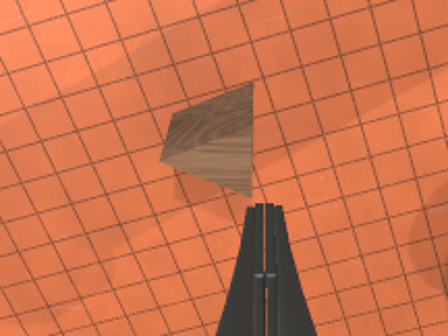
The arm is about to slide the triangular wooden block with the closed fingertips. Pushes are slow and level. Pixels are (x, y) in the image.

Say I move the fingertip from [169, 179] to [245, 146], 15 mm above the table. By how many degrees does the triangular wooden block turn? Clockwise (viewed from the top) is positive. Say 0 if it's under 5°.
-26

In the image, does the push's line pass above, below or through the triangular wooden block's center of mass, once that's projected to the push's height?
Below it

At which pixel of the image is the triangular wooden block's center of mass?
[223, 136]
